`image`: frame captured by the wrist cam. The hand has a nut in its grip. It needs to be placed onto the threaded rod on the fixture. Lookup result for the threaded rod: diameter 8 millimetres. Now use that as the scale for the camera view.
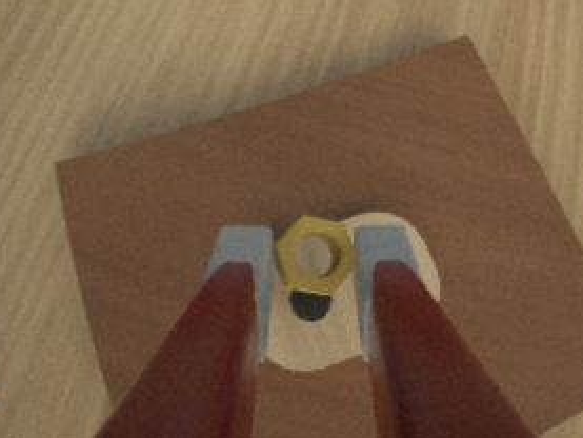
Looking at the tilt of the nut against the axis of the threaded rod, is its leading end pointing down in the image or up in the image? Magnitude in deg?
up, 5°
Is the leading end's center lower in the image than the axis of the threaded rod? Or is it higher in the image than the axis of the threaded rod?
higher
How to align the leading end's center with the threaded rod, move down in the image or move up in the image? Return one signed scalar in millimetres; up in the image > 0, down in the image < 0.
-7.2
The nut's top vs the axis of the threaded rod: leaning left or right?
right
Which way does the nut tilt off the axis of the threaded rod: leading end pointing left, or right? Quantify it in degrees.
left, 13°
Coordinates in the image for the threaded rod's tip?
[310, 298]
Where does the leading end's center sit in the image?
[309, 257]
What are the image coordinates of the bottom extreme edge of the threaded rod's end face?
[310, 318]
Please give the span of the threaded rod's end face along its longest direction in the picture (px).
42 px
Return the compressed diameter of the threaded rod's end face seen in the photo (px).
39 px
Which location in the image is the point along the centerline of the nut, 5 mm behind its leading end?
[315, 255]
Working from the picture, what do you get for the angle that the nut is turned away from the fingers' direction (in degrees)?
35°
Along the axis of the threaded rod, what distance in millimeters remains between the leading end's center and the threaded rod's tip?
Can't tell exactly when looking along the axis: roughly 1 to 14 mm. A look from the side would settle it.
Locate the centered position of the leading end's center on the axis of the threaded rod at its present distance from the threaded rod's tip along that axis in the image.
[310, 295]
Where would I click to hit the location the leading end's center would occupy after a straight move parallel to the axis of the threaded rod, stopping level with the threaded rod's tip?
[309, 261]
